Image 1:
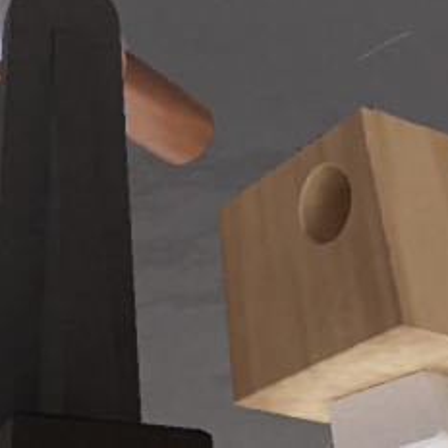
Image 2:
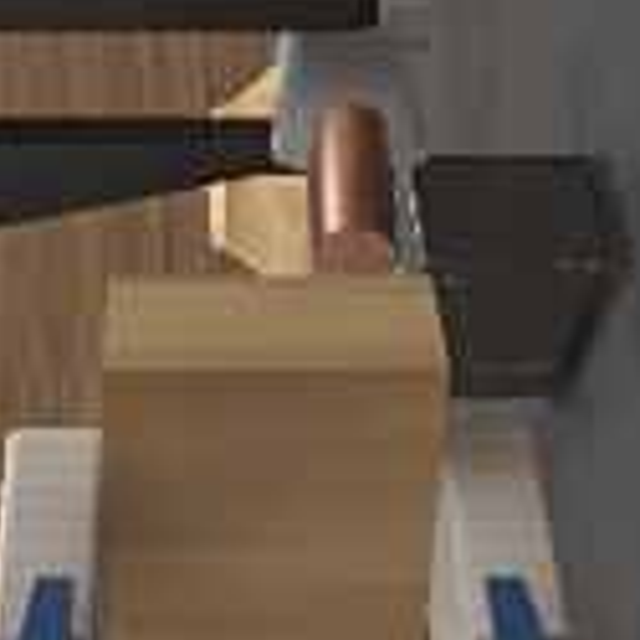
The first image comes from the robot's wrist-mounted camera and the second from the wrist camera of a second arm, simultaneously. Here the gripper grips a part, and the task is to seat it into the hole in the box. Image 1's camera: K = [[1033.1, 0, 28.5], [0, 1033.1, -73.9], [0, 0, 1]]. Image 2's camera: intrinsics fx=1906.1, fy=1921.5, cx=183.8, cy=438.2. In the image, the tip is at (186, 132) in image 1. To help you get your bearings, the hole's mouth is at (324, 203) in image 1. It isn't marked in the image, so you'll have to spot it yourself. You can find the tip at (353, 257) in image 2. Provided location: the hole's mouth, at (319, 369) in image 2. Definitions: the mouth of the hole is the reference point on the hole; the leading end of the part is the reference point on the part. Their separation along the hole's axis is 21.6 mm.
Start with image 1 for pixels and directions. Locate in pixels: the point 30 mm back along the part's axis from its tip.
(27, 30)

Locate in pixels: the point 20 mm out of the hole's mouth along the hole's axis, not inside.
(198, 168)

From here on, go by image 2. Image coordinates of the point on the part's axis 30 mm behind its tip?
(344, 54)

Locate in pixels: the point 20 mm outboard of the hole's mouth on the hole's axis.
(307, 264)

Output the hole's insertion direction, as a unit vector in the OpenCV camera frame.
[0.00, 0.57, -0.82]

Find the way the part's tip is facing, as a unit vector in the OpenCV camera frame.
[-0.02, 0.81, -0.58]

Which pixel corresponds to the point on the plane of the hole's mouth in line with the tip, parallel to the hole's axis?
(370, 370)

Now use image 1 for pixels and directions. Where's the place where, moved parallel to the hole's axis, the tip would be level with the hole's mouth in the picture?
(318, 170)

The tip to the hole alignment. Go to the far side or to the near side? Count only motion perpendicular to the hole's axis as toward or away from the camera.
Near side

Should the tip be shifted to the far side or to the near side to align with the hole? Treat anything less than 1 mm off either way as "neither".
Near side

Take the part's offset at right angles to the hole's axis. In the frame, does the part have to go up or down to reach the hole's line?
It has to go down in the frame.

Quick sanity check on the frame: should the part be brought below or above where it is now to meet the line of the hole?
Below

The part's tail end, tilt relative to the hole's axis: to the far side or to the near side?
Near side

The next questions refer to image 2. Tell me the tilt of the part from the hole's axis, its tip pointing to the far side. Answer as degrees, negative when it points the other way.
20

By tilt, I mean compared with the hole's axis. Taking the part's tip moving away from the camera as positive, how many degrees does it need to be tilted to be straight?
-20°
